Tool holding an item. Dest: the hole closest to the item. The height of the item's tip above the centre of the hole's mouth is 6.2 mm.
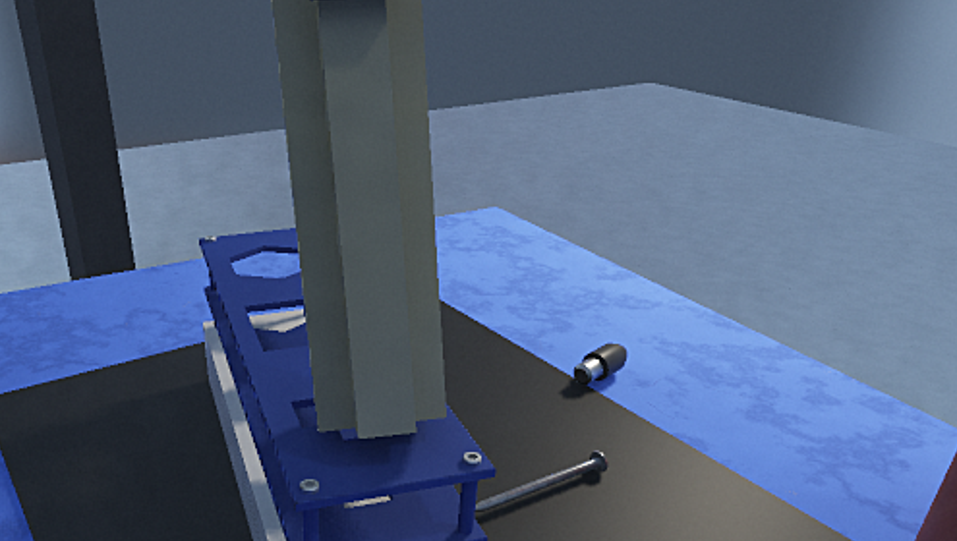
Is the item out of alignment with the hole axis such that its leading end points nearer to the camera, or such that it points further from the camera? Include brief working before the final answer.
If it were straight, the item would be seen about 58° from end-on
It's seen about 73° from end-on
Its tail end leans 73 - 58 = 15° further from the camera, so its leading end points nearer to the camera
=> Nearer
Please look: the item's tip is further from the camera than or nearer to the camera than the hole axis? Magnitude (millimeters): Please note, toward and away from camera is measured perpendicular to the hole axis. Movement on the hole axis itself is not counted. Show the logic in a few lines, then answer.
Leading end at (379, 417), hole at (353, 405)
Gap along the axis ≈ 6.2 mm
Pushed straight in, it lands at (379, 433)
Its miss has a component of 27.2 px nearer to the camera
Scale that way ≈ 1.6 px/mm
Offset = 27.2 / 1.6 = 17.0 mm
=> Nearer, 17.0 mm
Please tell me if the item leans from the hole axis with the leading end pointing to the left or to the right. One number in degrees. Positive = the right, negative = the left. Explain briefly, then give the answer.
Leading end at (379, 417)
50 mm back along its center line: (365, 259)
If it were straight, that would be at (382, 270)
The difference has a component of 16.1 px to the left
At about 3.4 px/mm, that's 16.1 / 3.4 = 4.7 mm
Its tail end leans asin(4.7 / 50) = 5° that way, so its leading end points to the right
=> 5
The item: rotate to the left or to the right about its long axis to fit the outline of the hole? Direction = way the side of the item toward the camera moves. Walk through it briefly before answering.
Across its leading end, its midline runs from (317, 424) to (441, 410)
Matched to the hole, that would run from (319, 427) to (438, 407)
So it's rolled about 10° to the left
=> Right
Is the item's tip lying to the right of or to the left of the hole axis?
Right
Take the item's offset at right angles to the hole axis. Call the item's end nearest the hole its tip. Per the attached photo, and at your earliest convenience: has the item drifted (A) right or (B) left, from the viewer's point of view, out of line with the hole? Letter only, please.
A
